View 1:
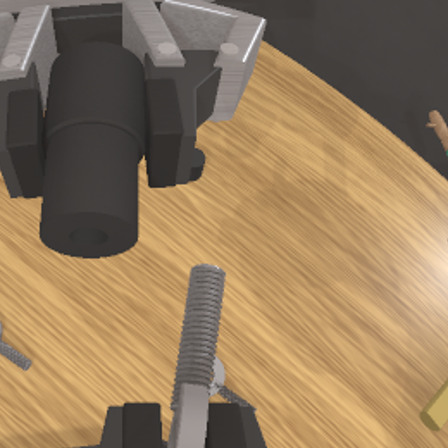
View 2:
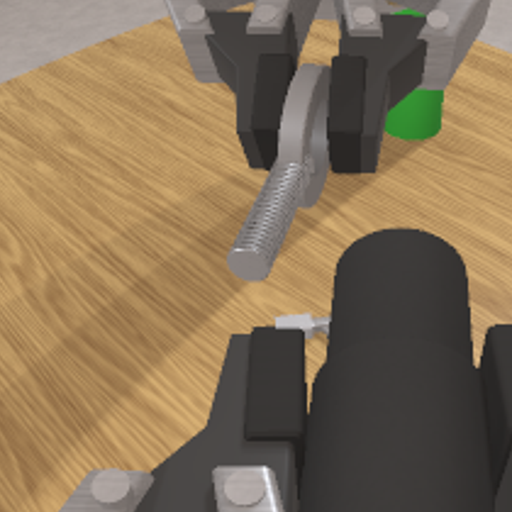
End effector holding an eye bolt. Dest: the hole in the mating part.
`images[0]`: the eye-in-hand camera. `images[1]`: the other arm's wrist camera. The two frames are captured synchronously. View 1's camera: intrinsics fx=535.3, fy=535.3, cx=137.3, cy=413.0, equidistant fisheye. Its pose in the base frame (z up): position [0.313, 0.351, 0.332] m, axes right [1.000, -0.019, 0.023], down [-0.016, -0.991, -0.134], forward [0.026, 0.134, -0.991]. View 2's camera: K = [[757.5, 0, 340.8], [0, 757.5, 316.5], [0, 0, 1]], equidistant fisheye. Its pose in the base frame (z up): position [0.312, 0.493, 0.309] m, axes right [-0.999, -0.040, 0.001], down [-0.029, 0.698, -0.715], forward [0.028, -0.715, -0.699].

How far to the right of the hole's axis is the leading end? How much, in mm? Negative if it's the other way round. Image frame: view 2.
-25.3
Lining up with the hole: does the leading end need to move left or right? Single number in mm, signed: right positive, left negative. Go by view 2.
25.3
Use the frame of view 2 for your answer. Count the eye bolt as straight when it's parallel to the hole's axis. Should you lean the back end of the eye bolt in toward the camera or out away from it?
away
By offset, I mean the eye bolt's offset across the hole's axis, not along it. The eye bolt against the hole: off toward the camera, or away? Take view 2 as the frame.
away
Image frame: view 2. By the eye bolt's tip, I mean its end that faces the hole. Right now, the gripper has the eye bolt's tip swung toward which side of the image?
Left
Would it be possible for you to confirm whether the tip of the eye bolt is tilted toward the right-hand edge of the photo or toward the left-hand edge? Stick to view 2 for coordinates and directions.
It is tilted toward the left-hand edge.
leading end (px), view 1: (208, 271)
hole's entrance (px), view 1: (88, 237)
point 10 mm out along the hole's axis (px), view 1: (86, 279)
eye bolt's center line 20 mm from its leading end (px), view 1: (196, 357)
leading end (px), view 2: (247, 266)
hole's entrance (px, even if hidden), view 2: (400, 279)
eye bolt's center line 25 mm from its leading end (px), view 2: (287, 180)
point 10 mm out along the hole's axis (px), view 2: (401, 239)
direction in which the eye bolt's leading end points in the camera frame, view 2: [-0.22, 0.71, -0.67]
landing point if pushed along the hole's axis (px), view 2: (242, 290)
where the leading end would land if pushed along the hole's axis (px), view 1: (207, 247)
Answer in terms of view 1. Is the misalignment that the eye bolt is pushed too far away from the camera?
Yes
